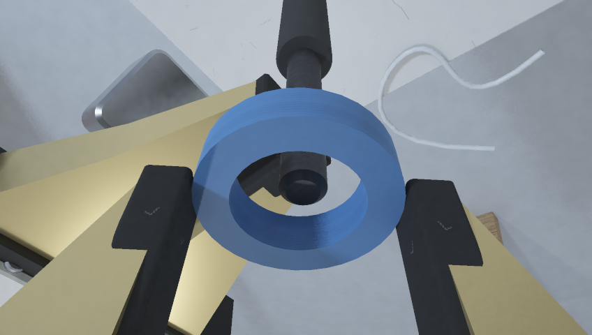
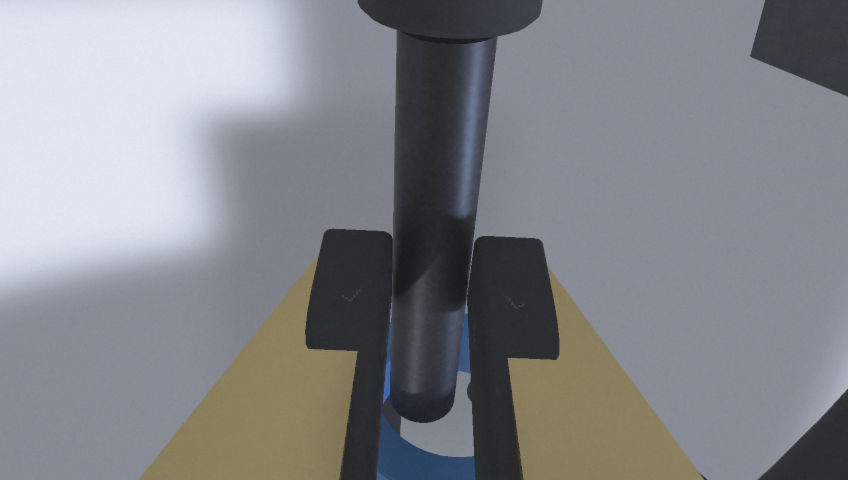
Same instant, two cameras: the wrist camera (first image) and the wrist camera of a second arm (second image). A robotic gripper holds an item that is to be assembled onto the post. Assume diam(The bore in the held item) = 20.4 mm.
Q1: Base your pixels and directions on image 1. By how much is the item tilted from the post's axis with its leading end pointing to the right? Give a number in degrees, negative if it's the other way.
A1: 0

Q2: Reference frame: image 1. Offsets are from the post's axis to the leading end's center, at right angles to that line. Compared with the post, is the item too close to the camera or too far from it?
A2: Too close

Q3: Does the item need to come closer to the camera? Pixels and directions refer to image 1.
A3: No.
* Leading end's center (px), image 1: (298, 172)
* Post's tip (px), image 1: (303, 193)
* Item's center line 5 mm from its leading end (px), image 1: (298, 193)
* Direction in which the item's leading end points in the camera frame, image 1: [0.02, -0.64, 0.77]
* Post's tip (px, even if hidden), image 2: (421, 402)
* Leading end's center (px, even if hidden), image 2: (453, 390)
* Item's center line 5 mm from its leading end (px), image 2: (450, 413)
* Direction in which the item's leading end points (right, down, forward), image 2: [0.05, -0.80, -0.60]
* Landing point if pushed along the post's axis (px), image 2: (453, 388)
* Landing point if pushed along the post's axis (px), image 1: (298, 171)
